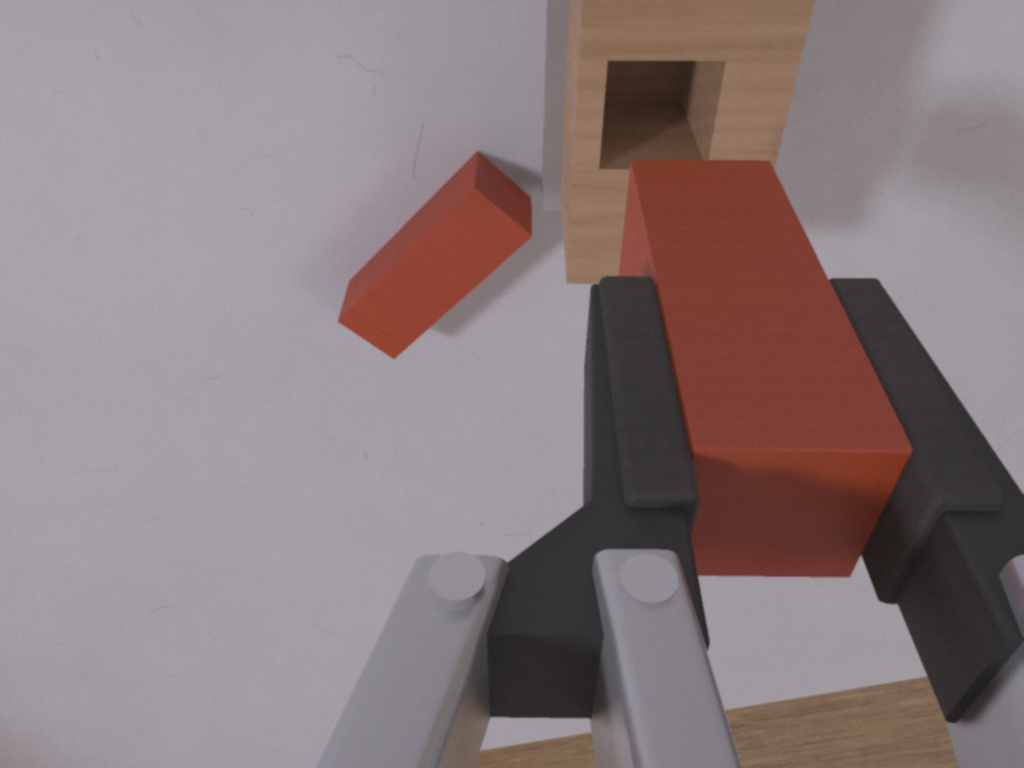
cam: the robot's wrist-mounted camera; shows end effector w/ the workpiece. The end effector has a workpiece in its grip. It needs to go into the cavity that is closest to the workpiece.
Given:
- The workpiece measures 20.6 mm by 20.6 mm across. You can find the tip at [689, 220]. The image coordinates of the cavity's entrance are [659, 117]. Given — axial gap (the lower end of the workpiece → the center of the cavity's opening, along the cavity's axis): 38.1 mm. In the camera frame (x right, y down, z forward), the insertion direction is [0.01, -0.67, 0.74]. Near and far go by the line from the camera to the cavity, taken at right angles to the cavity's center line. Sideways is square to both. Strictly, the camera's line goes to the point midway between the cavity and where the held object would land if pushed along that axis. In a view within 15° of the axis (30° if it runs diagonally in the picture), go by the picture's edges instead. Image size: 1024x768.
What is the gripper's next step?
It's lined up and straight, so guide it straight in.

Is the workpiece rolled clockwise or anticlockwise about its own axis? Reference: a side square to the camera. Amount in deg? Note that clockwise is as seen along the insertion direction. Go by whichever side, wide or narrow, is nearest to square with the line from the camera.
22° clockwise

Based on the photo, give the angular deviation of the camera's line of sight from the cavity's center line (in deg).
25

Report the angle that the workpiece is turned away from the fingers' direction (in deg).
0

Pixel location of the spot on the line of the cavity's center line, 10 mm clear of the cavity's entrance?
[666, 140]

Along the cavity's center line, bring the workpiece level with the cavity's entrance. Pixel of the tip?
[659, 118]

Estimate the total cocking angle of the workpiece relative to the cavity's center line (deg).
0
